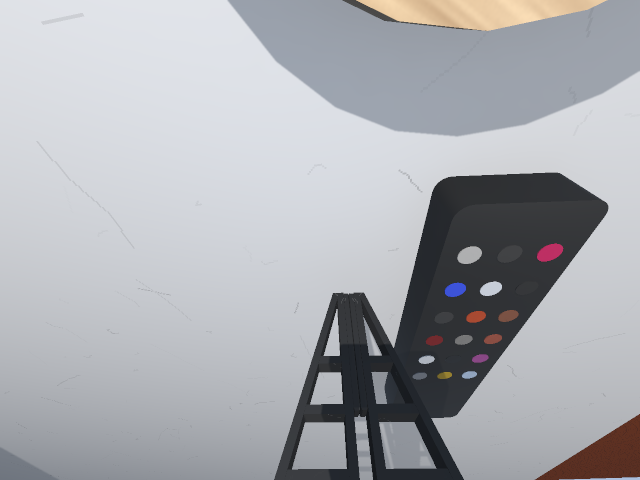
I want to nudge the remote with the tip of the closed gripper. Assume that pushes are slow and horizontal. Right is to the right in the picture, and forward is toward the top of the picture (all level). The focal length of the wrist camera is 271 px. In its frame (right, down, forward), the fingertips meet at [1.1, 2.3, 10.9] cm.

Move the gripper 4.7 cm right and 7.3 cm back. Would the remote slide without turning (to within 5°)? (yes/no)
no

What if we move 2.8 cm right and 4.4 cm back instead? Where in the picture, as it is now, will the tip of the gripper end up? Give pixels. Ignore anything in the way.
[398, 354]

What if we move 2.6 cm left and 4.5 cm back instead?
[291, 354]
